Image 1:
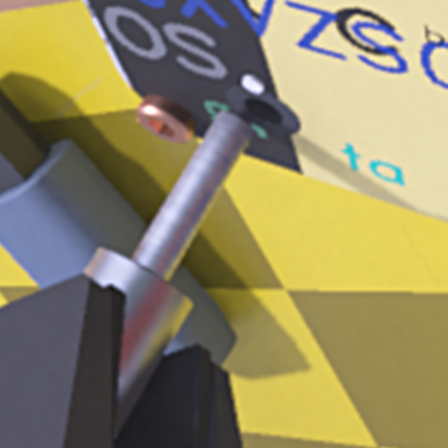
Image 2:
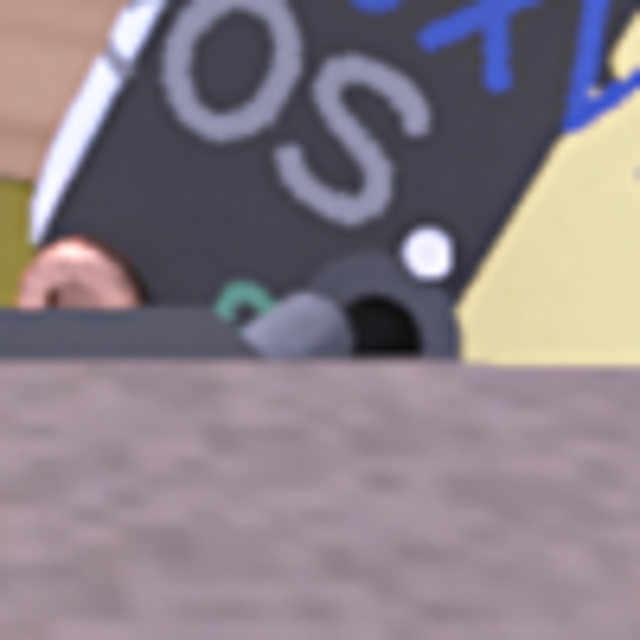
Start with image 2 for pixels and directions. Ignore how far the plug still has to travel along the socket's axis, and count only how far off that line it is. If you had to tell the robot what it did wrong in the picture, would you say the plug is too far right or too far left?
I'd say it's too far left.
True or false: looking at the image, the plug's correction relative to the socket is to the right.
True
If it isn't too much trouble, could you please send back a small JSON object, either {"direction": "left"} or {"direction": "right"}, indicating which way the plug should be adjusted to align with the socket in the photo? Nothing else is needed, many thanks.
{"direction": "right"}
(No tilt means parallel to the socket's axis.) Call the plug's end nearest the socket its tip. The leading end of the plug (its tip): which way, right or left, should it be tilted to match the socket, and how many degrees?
Left, 8°
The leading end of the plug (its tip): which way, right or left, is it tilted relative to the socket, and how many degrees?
Right, 8°
